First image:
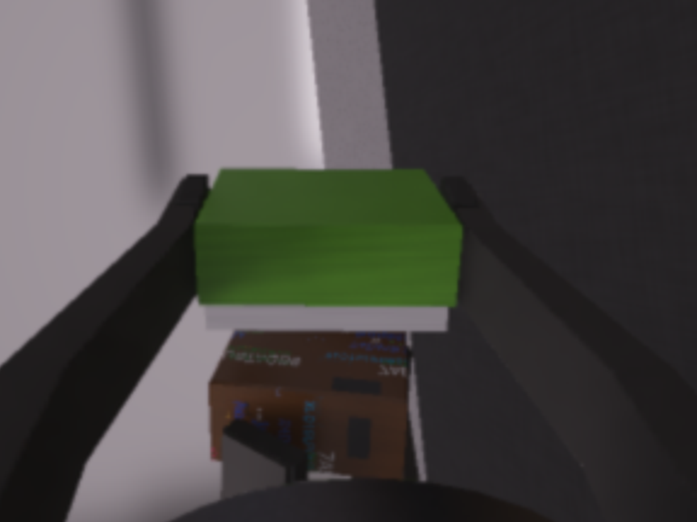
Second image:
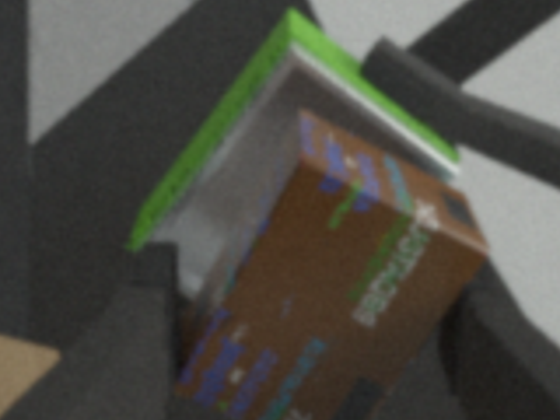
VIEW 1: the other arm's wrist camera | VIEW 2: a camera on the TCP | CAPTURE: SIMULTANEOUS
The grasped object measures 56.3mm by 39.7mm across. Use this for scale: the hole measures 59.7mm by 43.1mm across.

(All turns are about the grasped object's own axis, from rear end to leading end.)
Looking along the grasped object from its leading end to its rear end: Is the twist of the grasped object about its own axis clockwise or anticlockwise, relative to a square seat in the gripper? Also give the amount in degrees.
27° anticlockwise
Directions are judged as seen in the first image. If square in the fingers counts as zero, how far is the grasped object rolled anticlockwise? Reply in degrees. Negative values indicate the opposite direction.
27
